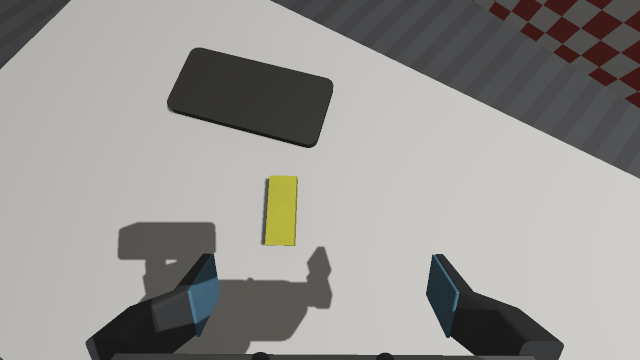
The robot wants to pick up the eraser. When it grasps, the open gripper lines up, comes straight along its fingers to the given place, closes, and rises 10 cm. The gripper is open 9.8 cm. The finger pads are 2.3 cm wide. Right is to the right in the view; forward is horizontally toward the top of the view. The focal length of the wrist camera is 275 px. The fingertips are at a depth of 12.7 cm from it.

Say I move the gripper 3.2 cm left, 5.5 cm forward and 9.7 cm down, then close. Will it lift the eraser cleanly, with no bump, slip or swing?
Yes.

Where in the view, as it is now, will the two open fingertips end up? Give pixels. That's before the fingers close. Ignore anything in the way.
(227, 198) and (341, 198)

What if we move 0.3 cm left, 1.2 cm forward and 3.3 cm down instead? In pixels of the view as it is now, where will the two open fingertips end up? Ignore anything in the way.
(235, 248) and (400, 248)

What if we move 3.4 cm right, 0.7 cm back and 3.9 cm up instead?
(275, 308) and (585, 309)
